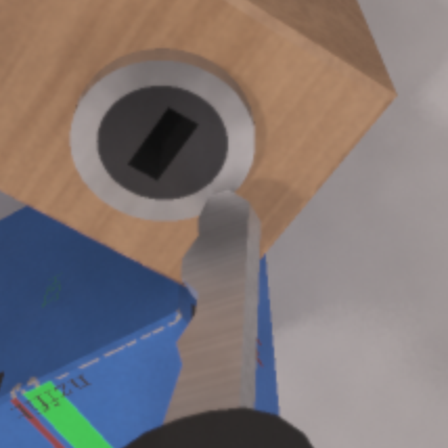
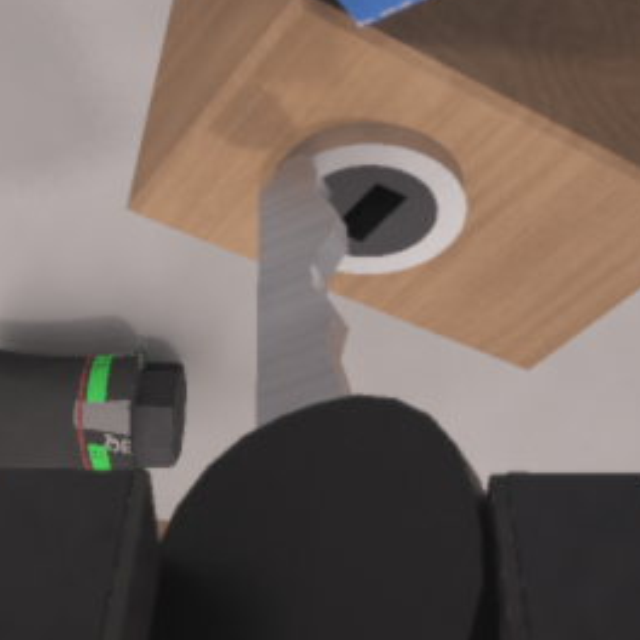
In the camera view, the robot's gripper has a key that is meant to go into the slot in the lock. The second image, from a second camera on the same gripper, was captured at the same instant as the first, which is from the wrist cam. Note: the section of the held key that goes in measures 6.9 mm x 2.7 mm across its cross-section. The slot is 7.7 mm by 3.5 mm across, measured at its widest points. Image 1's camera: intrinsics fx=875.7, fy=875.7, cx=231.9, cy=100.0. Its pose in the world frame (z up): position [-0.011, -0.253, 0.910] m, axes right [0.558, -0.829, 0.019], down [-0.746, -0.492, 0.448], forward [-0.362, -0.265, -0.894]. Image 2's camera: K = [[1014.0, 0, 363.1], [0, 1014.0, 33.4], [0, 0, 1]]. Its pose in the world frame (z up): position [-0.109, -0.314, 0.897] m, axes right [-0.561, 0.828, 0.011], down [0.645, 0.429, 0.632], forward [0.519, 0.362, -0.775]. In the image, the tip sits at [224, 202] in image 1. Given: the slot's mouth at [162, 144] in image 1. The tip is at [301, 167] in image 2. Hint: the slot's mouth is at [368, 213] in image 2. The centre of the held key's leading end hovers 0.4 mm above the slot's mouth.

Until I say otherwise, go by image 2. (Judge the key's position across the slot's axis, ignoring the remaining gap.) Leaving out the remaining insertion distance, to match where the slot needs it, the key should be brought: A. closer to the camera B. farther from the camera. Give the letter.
B
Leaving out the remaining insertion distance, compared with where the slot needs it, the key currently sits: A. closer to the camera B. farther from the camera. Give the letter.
A
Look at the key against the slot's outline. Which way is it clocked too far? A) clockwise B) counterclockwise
A
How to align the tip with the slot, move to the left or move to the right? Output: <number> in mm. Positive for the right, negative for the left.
6.2
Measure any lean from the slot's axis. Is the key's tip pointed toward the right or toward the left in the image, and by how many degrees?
Toward the left, 4°
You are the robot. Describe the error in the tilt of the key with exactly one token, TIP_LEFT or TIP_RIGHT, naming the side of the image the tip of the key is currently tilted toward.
TIP_LEFT
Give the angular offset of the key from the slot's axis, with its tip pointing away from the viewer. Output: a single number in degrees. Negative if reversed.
7
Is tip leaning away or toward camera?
away
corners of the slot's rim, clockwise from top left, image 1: [168, 106], [199, 124], [157, 180], [127, 164]
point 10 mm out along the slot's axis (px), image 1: [156, 200]
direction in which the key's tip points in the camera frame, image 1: [0.05, -0.55, 0.83]
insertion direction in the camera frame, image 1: [-0.02, -0.45, 0.89]
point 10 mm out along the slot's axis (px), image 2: [370, 303]
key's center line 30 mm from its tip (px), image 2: [313, 470]
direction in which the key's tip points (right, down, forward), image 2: [-0.08, -0.53, 0.84]
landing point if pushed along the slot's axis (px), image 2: [301, 164]
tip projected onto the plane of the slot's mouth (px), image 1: [224, 200]
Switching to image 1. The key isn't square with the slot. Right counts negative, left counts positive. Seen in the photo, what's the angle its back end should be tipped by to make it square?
-4°
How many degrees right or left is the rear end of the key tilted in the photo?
4° left.
